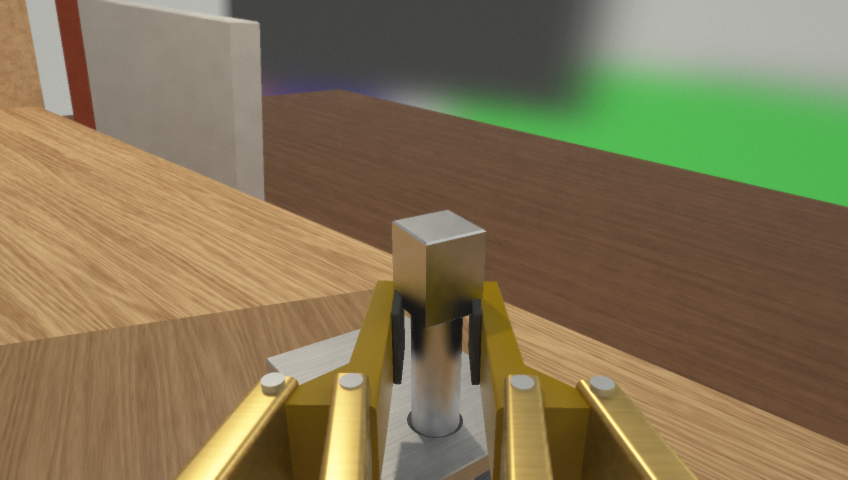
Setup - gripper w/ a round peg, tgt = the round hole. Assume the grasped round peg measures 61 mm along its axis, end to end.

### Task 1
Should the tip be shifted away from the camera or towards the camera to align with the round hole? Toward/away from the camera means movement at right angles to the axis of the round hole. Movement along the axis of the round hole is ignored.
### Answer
away

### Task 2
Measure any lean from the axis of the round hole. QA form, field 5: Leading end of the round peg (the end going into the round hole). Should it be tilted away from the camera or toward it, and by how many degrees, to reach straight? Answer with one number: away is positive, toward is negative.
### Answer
-5°

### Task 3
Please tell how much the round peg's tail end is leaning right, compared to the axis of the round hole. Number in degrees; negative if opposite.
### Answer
-1

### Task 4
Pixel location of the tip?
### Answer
[435, 419]

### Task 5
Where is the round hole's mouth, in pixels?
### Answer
[435, 419]

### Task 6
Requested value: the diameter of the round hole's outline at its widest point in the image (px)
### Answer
56 px

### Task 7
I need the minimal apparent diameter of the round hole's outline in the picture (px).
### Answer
35 px

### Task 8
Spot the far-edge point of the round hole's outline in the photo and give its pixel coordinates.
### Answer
[435, 403]

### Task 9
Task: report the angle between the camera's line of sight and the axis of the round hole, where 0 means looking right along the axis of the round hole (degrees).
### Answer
54°

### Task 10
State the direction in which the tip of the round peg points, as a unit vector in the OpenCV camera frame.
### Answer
[0.00, 0.92, 0.39]

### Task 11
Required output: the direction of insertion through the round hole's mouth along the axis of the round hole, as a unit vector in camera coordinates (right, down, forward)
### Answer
[-0.02, 0.95, 0.31]

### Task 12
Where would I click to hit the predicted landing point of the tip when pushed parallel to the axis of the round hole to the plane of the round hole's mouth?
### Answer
[435, 421]

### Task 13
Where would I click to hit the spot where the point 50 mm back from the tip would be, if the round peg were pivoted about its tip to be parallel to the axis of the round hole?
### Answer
[439, 259]

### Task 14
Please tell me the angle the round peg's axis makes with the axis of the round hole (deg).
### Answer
5°
